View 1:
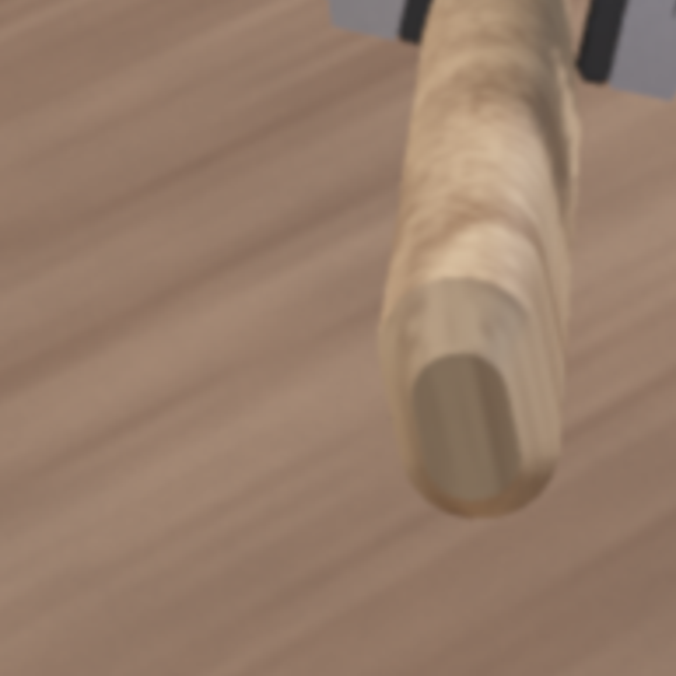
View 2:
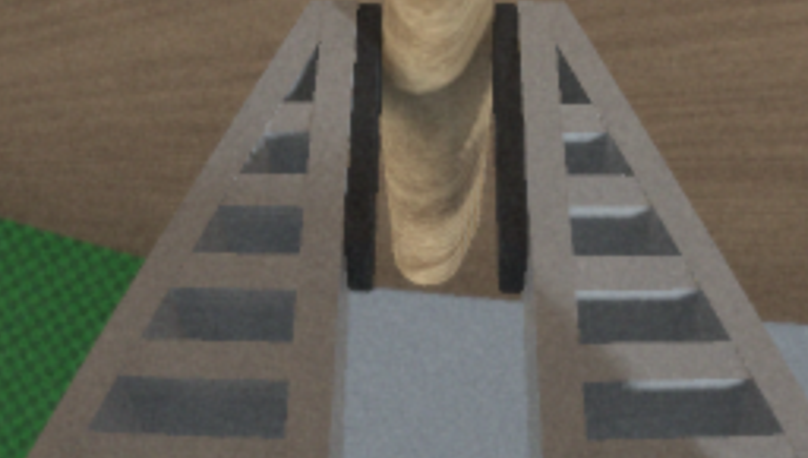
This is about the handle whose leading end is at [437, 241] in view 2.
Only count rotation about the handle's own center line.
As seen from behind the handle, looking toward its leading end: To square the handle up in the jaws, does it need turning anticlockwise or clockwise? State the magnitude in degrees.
Anticlockwise, 24.2°

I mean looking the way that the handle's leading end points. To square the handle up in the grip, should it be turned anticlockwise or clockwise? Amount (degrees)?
Anticlockwise, 24.2°

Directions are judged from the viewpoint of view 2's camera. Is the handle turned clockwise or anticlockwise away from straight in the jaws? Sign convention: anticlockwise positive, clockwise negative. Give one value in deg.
-24.2

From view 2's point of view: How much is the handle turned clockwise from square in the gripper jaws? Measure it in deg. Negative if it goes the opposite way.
24.2

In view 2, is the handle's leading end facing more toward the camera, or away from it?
Away
